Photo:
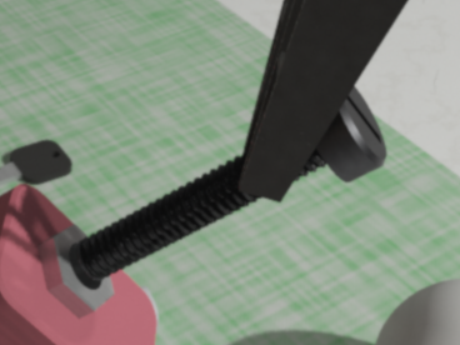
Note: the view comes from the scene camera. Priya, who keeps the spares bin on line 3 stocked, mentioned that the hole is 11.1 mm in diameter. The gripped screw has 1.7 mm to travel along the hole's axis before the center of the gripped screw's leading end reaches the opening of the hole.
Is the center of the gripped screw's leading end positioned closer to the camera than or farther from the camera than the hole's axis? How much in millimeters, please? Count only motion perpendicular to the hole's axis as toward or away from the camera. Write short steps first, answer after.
Leading end at (89, 260), hole at (85, 266)
Gap along the axis ≈ 1.7 mm
Pushed straight in, it lands at (83, 263)
Its miss has a component of 0.6 px closer to the camera
Scale that way ≈ 2.44 px/mm
Offset = 0.6 / 2.44 = 0.2 mm
Answer: closer, 0.2 mm
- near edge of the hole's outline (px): (73, 272)
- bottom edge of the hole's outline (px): (97, 289)
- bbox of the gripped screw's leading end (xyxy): [75, 240, 104, 281]
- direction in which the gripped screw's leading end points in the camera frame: [-0.78, 0.42, 0.47]
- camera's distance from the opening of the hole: 21.0 cm
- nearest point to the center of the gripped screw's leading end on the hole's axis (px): (91, 263)
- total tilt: 1 degree
